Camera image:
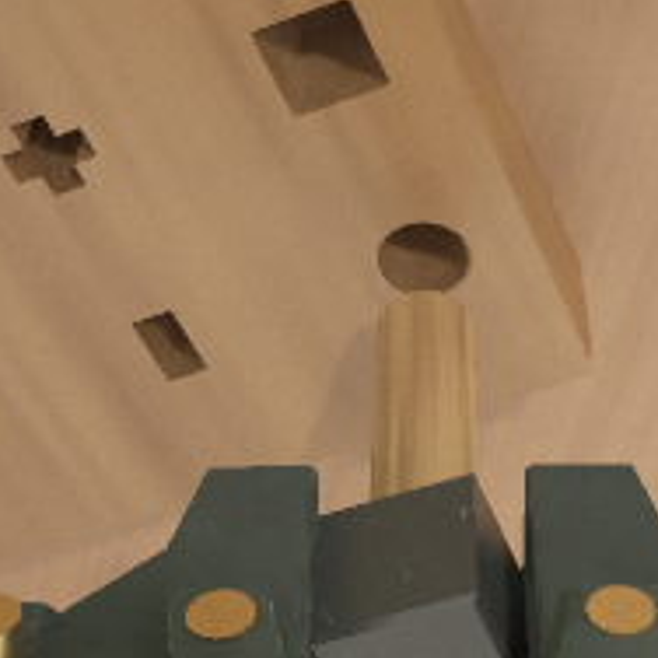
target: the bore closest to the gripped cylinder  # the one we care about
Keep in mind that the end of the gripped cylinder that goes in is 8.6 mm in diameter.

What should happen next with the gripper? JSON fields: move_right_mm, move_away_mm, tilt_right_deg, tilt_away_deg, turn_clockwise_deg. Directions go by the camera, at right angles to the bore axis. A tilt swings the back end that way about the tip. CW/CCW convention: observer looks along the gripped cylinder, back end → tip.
{"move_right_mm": -0.1, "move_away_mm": 0.0, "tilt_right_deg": 1, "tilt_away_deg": 0, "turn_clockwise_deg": 0}
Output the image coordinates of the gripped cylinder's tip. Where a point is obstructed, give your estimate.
(424, 325)
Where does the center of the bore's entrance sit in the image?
(423, 262)
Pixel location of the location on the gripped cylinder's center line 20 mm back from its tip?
(423, 476)
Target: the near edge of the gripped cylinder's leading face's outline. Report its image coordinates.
(424, 292)
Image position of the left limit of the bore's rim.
(377, 262)
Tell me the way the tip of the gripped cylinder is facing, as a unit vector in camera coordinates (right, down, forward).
[-0.03, -0.55, 0.83]
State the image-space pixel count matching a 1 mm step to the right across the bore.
10.4
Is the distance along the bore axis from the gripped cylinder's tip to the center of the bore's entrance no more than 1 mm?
No
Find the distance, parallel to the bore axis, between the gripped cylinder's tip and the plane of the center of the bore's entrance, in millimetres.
10 mm
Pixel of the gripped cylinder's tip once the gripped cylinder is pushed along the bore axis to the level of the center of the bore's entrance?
(424, 262)
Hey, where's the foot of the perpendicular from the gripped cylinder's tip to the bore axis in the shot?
(424, 325)
